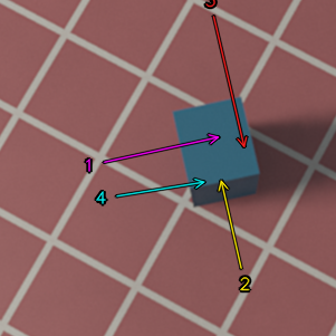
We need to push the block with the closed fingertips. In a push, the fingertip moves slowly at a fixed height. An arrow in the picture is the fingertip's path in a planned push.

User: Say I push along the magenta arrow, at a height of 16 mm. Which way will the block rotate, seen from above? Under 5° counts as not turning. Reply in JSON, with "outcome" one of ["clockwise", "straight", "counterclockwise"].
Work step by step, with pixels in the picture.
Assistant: The push goes from [103, 162] to [218, 137].
In the picture, it goes mostly right.
The center of mass is at [216, 154].
The push's line passes above the center of mass.
Pushing right, above the center of mass, turns it clockwise.
Answer: {"outcome": "clockwise"}
